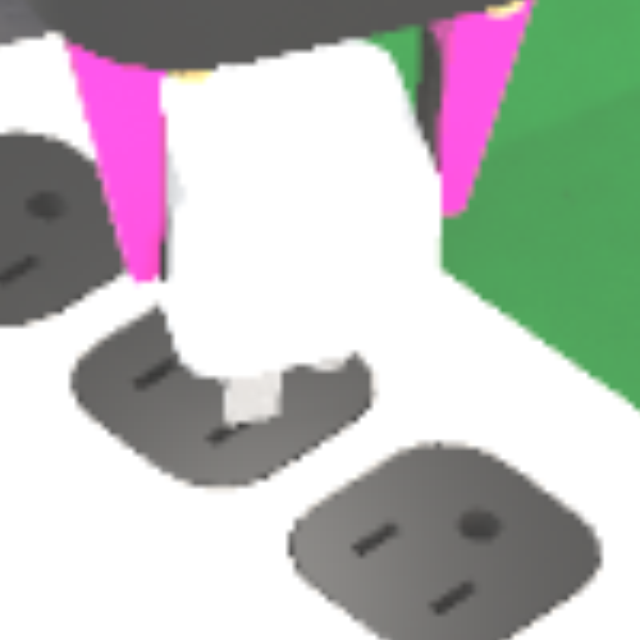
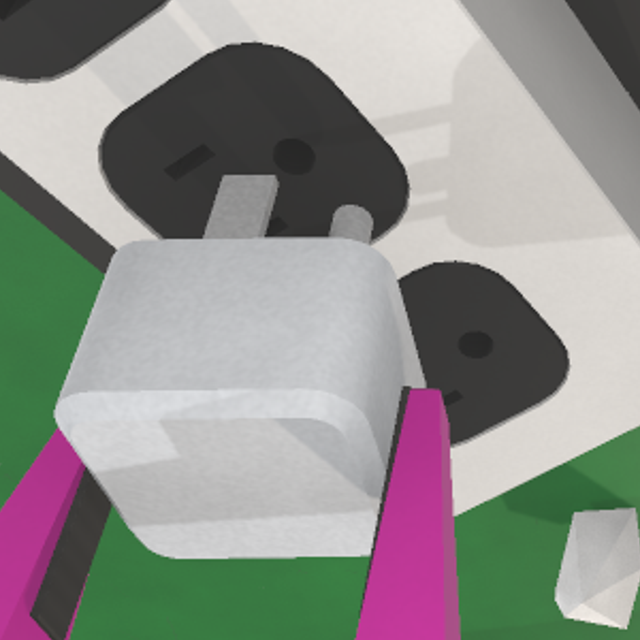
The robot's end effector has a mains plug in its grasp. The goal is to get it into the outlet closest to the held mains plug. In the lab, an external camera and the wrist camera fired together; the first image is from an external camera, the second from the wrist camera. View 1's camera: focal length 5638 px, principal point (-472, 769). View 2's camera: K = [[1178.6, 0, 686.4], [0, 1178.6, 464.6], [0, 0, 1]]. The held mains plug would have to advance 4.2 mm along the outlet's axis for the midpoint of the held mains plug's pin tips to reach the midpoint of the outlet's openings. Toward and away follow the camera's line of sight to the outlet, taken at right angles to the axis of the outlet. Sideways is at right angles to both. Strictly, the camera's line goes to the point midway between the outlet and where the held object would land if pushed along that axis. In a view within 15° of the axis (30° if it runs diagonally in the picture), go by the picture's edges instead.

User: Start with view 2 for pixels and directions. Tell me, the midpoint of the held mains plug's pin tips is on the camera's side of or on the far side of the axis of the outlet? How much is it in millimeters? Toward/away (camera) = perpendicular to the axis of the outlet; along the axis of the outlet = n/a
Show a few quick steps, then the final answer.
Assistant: View 2: tip at (307, 217), outlet at (258, 179)
View 1: tip at (278, 368), outlet at (222, 382)
Let g be the gap along the axis, d the offset away from view 2's camera, and s the offset to the right in view 2
s ≈ 6.6 mm
In view 2 it looks 2.7 mm out along the axis: 0.56 g + 0.83 d - 0.03 s = 2.7
In view 1 it looks 2.3 mm out along the axis: 0.73 g - 0.68 d - 0.04 s = 2.3
Solving: g = 4.2 mm, d = 0.7 mm
Final answer: 0.7 mm to the far side
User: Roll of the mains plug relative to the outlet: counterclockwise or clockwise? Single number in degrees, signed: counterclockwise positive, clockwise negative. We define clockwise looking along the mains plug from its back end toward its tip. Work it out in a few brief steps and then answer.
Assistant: Across its tip, its midline runs from (242, 217) to (372, 216)
Matched to the outlet, that would run from (259, 241) to (357, 192)
So it's rolled about 29° clockwise
Final answer: -29
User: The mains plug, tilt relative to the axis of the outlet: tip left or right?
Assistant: right
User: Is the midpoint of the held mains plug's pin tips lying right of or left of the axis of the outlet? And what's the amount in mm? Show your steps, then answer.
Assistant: Tip at (307, 217), outlet at (258, 179)
Gap along the axis ≈ 4.2 mm
Pushed straight in, it lands at (310, 198)
Its miss has a component of 55.4 px right
Scale that way ≈ 8.42 px/mm
Offset = 55.4 / 8.42 = 6.6 mm
Final answer: 6.6 mm right
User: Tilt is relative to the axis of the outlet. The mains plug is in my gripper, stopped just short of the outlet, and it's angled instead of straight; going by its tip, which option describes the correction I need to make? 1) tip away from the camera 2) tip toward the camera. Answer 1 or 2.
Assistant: 1
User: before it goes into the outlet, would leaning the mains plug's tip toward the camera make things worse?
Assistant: yes
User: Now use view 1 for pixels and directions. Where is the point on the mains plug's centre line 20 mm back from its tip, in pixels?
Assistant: (283, 264)
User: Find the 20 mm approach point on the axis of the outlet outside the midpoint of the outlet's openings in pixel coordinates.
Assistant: (236, 260)
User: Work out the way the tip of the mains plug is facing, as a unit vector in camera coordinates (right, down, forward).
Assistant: [0.08, 0.56, 0.82]
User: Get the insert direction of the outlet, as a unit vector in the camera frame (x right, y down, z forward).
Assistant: [0.01, 0.68, 0.74]
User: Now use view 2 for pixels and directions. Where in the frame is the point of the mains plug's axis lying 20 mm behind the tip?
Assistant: (278, 334)
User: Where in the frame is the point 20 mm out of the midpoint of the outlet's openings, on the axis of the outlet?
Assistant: (234, 276)
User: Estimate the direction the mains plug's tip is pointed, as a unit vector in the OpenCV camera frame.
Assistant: [-0.02, -0.81, 0.59]
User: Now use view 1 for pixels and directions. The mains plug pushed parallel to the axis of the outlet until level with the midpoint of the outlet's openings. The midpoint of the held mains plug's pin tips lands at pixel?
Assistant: (275, 394)
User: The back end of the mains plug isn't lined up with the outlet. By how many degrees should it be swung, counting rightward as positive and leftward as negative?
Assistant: +3°
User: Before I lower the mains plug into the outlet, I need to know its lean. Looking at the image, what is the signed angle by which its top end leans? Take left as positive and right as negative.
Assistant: 3°
